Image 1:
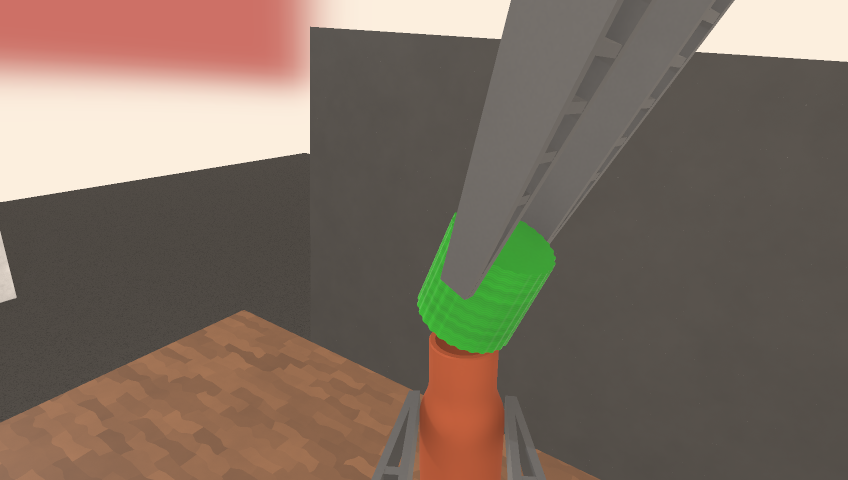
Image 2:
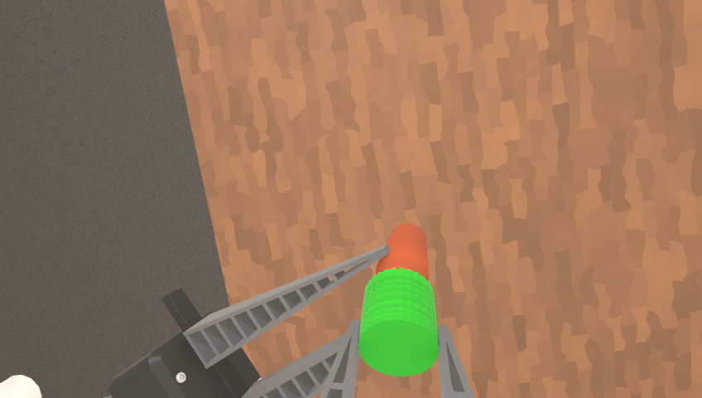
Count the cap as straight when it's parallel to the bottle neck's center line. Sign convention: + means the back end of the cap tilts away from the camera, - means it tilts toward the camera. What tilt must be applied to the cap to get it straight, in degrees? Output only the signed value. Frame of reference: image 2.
-22.7
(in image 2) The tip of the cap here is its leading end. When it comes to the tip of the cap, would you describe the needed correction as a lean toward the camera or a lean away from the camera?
Away
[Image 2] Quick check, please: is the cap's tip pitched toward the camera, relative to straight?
Yes
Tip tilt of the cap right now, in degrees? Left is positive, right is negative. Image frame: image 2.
+5.3°
